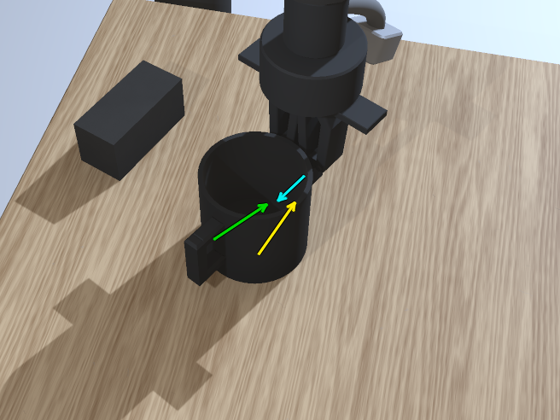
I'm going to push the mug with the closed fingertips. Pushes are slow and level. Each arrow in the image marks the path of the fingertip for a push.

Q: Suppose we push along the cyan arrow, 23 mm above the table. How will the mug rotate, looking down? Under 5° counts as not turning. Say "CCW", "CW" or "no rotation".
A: no rotation
